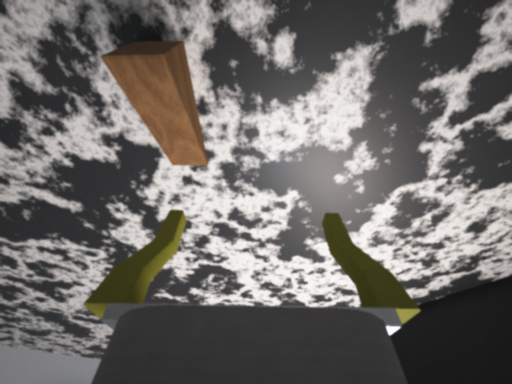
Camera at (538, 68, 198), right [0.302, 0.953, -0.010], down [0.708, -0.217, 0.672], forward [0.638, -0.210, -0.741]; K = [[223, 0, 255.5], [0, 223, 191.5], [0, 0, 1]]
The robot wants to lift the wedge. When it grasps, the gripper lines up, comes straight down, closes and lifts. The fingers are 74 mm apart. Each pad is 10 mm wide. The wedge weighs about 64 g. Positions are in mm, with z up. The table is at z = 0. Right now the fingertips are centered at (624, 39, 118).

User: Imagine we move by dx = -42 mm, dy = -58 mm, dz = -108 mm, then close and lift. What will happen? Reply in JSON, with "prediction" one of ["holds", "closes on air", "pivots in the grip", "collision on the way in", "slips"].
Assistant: {"prediction": "holds"}

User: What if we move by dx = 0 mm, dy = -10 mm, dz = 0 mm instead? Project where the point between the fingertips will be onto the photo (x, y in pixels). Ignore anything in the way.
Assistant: (237, 220)

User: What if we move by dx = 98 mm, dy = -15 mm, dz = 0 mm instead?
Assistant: (273, 296)
